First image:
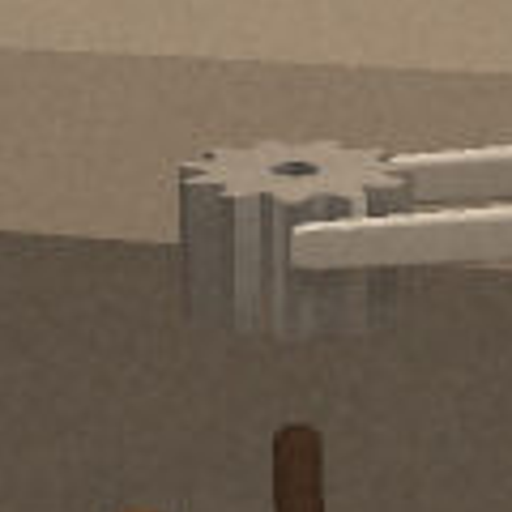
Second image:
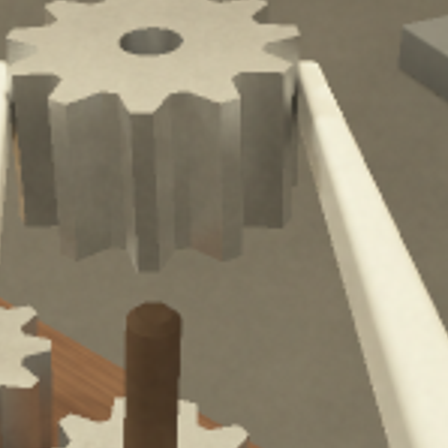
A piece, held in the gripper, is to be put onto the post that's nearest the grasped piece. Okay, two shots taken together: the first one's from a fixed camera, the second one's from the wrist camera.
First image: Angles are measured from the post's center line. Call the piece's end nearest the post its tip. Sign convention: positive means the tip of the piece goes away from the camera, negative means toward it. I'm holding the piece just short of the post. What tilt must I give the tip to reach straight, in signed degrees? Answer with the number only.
-3
